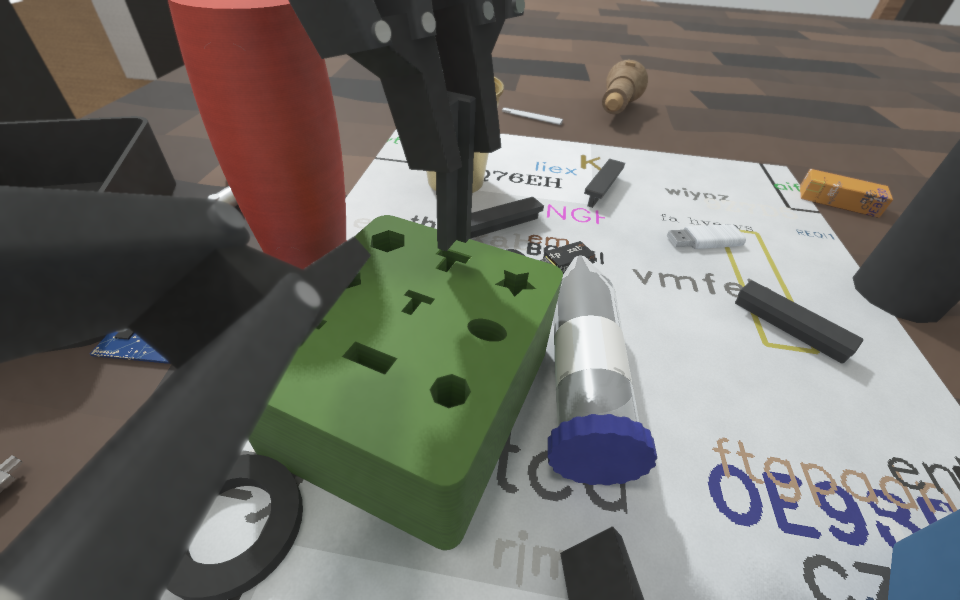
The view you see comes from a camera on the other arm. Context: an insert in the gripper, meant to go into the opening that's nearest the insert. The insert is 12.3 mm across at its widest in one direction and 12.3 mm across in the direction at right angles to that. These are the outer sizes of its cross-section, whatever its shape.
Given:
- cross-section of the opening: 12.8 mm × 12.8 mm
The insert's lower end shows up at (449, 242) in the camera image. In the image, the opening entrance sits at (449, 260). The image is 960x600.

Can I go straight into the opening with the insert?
Yes. It's lined up and straight, so slide it straight in.
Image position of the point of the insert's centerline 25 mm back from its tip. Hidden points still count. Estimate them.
(449, 184)
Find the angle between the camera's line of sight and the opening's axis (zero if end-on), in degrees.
51.5
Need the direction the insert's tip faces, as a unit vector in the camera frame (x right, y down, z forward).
[-0.05, 0.72, 0.69]
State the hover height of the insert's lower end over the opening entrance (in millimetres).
8.8
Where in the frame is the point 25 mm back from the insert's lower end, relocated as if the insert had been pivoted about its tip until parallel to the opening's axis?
(449, 184)
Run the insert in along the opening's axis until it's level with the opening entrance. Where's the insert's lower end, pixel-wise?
(449, 260)
